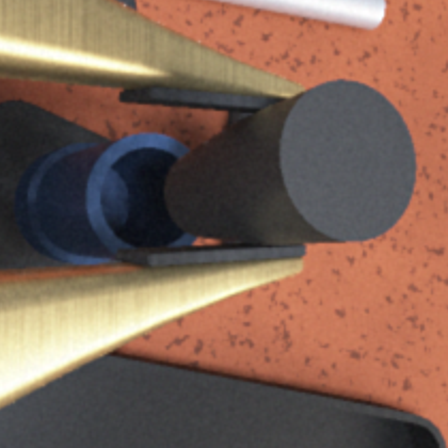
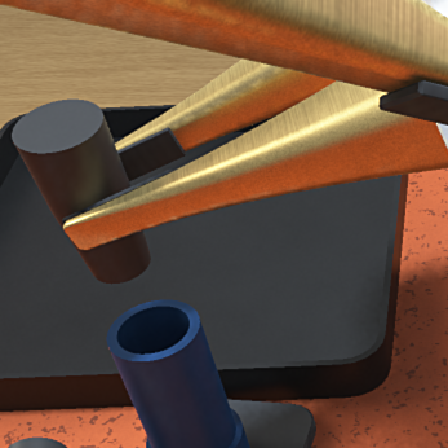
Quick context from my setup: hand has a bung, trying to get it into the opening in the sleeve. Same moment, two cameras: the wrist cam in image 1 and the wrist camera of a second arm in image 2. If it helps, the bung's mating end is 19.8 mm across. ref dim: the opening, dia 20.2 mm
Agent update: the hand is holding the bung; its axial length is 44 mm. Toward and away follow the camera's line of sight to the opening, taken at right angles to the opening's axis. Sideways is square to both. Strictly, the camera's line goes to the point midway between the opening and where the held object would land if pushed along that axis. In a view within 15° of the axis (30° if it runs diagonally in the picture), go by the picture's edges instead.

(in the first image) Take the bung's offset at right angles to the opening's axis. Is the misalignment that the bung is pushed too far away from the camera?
Yes
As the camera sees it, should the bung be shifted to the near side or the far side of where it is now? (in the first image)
the near side
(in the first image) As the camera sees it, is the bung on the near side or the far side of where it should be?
the far side
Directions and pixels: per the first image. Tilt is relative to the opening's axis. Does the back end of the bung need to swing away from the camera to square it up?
No
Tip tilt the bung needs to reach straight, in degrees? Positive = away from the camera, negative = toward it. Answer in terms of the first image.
+2°
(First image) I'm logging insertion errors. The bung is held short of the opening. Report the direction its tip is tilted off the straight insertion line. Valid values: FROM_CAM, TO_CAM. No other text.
TO_CAM
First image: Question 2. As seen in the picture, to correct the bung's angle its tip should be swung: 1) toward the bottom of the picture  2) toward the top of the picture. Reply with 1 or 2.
2
